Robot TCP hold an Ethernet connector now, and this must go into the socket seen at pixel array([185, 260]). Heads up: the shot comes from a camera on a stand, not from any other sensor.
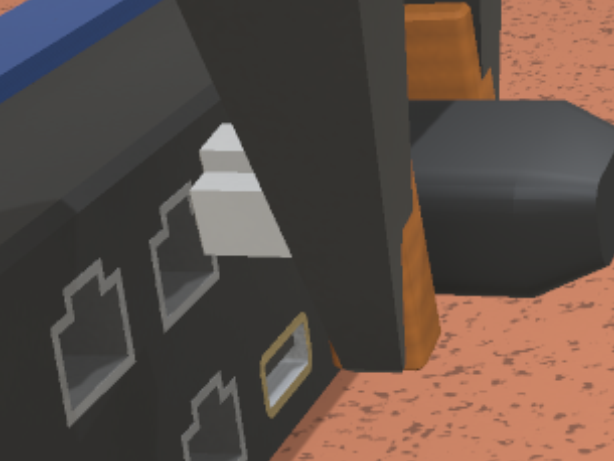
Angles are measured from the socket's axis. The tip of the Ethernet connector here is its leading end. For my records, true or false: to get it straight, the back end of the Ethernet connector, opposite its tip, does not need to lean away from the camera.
False

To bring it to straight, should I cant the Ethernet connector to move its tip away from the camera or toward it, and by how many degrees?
Tip toward the camera, 3°

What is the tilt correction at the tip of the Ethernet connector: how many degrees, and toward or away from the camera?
3° toward the camera

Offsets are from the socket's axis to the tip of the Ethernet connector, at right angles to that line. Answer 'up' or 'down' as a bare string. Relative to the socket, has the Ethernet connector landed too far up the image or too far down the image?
up

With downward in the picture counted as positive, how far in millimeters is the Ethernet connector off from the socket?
-6.5 mm

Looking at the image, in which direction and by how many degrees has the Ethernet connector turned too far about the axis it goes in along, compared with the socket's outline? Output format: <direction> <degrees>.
counterclockwise 10

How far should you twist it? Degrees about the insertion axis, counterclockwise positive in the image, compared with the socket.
-10

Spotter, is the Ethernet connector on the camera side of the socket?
Yes

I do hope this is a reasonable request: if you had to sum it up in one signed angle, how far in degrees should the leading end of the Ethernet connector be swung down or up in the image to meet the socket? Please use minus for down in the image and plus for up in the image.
-2°

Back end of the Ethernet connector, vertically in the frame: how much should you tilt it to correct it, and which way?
2°, up

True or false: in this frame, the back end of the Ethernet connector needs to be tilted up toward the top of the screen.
True
